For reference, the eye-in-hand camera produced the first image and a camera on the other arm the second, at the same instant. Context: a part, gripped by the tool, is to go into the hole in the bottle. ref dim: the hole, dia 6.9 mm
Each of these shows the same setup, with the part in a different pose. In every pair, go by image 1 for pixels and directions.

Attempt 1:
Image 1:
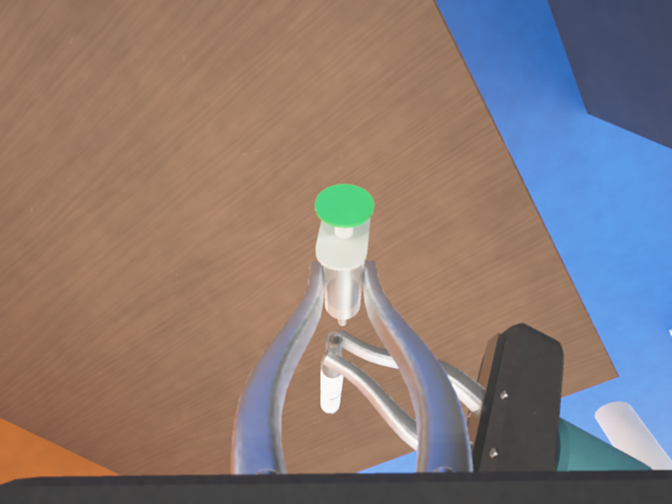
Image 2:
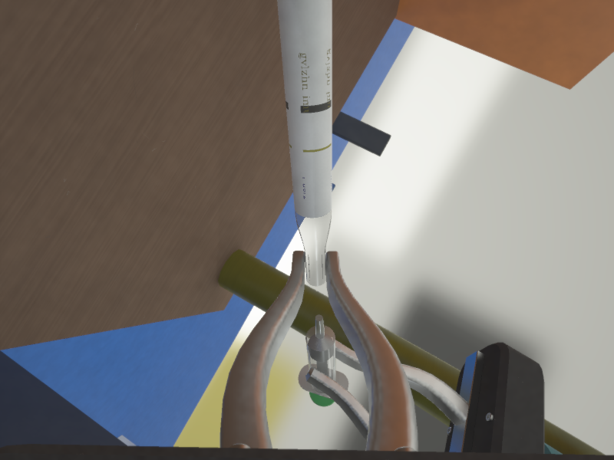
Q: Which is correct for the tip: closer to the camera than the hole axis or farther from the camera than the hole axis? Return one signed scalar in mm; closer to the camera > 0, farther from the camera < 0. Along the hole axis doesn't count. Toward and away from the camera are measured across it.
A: 2

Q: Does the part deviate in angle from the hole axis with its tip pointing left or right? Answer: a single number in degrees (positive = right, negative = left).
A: 2
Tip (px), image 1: [342, 322]
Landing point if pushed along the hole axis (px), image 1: [340, 343]

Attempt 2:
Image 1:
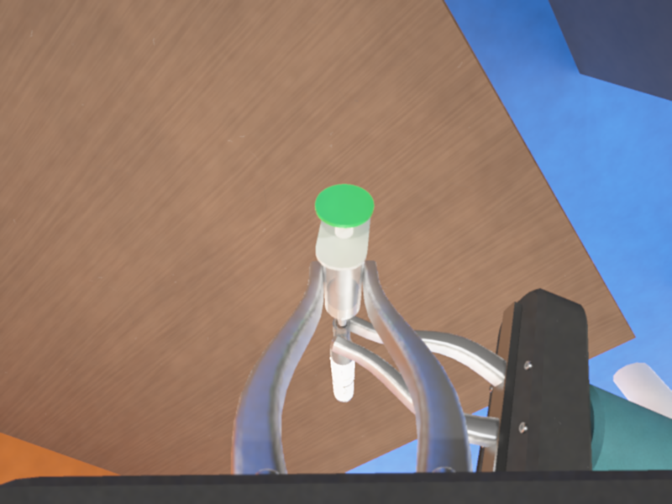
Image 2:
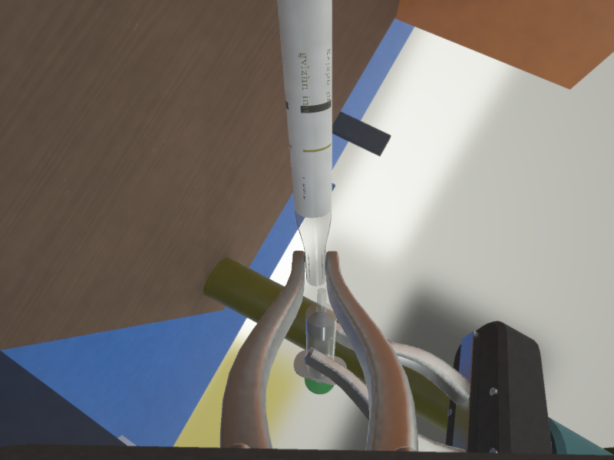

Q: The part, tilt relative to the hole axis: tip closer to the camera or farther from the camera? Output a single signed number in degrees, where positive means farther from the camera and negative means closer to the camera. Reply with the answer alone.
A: -2

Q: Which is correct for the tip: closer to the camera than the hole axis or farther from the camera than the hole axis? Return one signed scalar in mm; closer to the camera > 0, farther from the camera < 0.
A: 3

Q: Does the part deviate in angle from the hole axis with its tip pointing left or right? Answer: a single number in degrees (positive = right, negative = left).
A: -1
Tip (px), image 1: [342, 322]
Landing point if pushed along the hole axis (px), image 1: [342, 328]

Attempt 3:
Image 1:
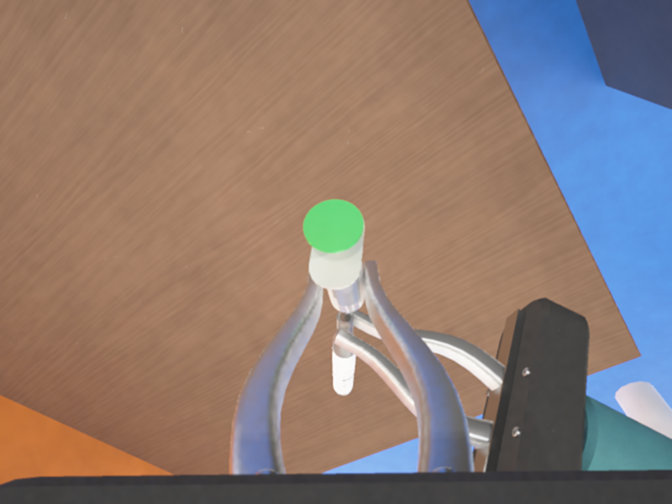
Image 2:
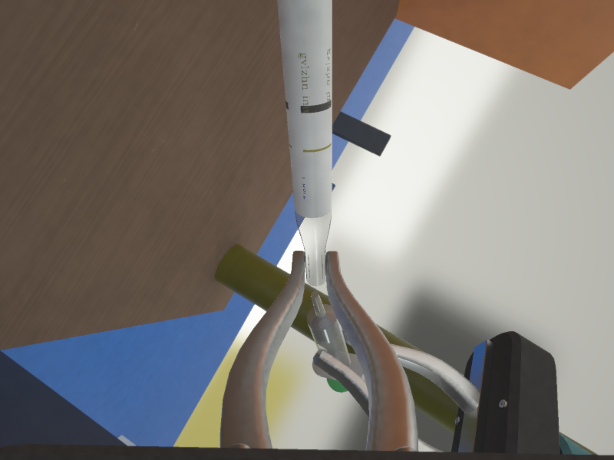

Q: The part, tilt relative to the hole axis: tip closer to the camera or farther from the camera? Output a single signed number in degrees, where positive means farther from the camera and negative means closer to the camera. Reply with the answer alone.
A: 9

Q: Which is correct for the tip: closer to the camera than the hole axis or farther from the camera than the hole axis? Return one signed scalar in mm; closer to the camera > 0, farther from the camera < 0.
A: 0

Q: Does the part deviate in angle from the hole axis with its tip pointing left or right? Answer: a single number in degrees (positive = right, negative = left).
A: 5
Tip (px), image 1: [350, 308]
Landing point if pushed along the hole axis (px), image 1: [349, 316]

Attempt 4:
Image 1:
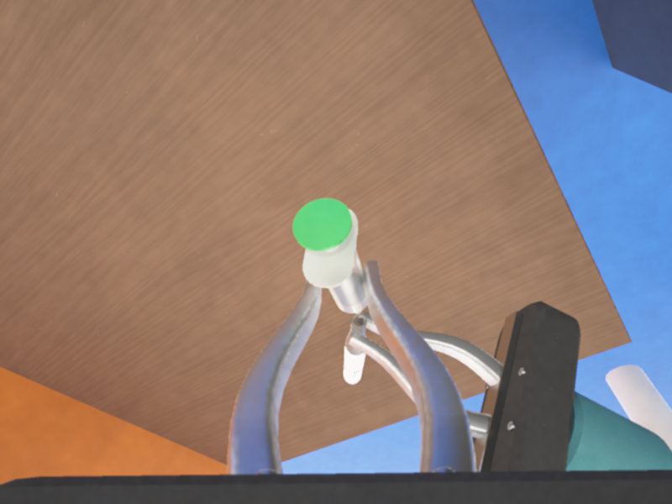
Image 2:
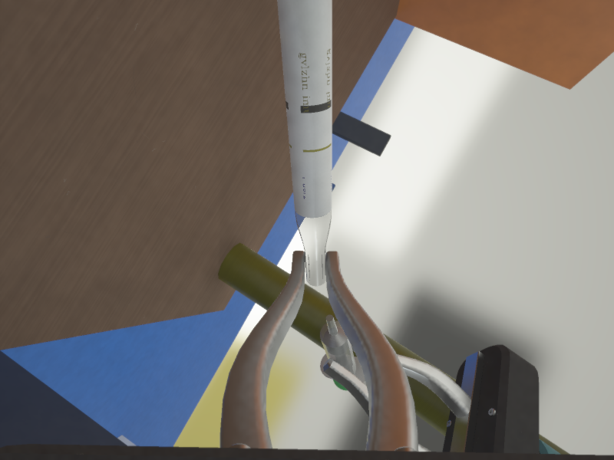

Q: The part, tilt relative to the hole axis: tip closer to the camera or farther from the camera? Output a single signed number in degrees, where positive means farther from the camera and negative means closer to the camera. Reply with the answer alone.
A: 5

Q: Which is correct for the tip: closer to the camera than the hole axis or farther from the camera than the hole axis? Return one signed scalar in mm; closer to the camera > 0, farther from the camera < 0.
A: 7

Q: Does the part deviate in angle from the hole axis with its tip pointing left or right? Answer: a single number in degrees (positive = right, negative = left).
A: 10
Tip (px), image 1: [358, 310]
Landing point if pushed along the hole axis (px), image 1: [355, 330]
